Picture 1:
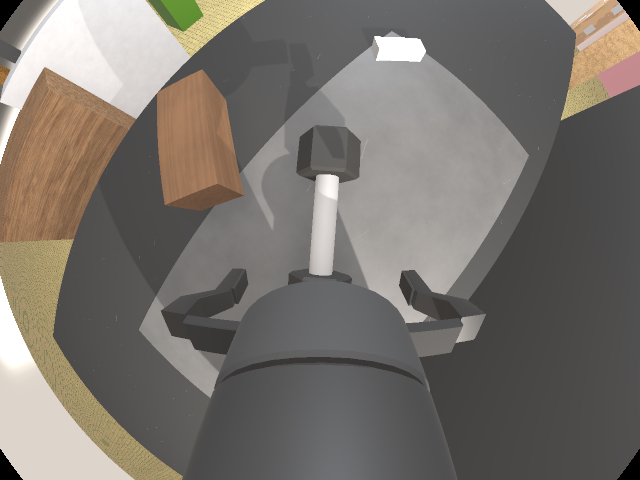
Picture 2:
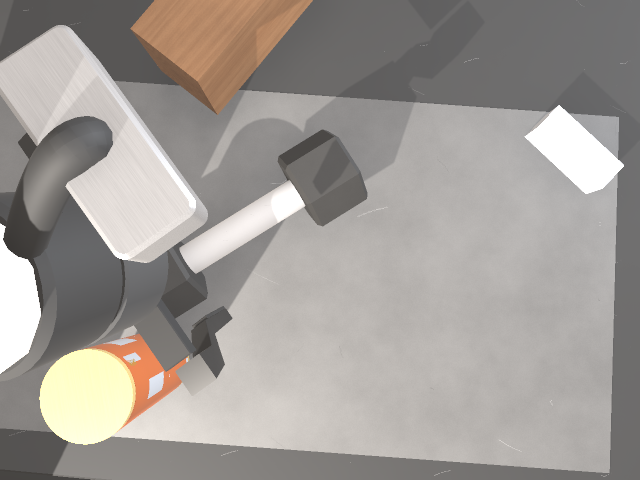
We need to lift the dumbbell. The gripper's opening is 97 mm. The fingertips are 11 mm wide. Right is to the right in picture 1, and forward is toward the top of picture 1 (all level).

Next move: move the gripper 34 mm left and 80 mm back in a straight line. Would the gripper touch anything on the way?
Yes.
